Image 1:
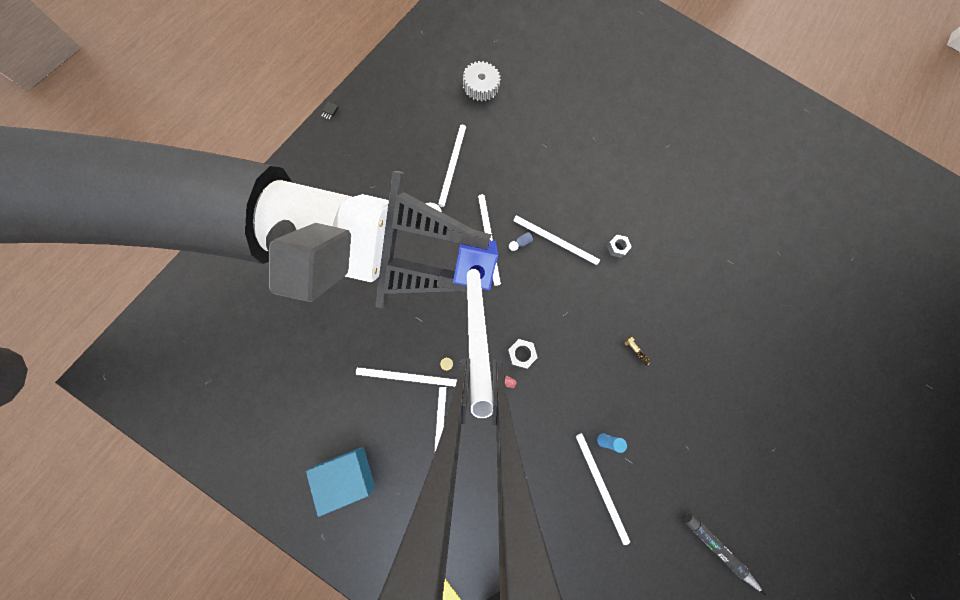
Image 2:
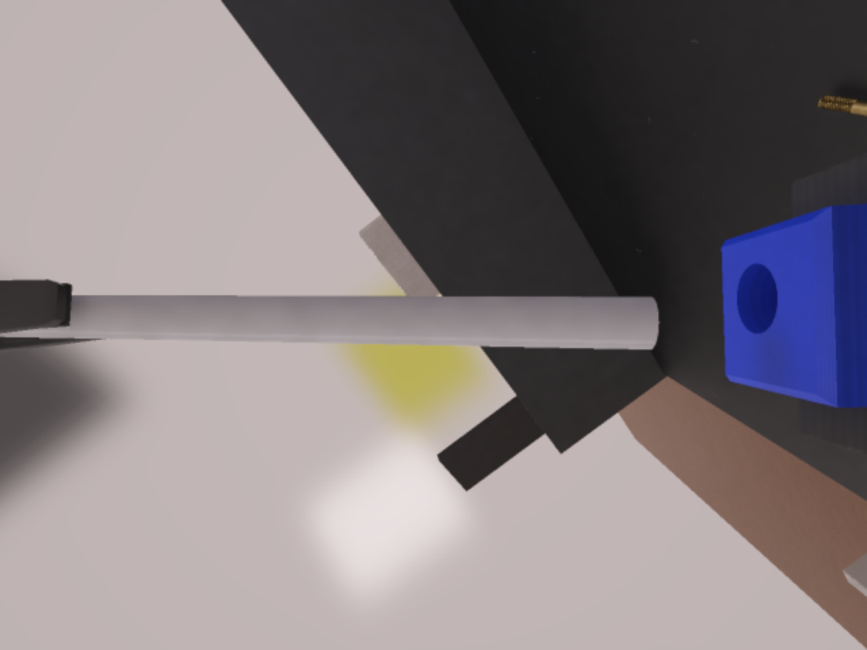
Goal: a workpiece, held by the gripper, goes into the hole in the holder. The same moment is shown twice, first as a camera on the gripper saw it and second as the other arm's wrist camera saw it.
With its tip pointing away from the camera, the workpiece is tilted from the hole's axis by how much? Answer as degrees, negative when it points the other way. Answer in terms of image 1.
-3.2
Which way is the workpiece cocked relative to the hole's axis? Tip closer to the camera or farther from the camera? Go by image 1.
closer
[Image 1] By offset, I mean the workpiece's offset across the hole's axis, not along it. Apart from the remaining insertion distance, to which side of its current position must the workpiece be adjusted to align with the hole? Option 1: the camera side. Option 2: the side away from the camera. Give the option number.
2
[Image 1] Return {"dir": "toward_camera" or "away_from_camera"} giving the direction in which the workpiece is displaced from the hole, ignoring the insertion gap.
{"dir": "toward_camera"}
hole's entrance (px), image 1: (476, 272)
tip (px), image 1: (473, 275)
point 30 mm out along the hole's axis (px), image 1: (476, 287)
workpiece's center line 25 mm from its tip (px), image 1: (474, 290)
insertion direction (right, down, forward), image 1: [-0.01, -0.36, 0.93]
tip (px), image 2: (650, 323)
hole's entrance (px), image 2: (755, 298)
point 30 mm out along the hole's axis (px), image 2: (563, 306)
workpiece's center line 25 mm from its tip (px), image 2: (490, 321)
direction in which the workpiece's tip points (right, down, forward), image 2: [0.99, 0.01, -0.15]
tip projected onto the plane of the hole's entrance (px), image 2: (767, 319)
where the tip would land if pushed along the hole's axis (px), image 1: (473, 267)
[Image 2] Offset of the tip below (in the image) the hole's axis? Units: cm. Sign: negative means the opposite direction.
0.3
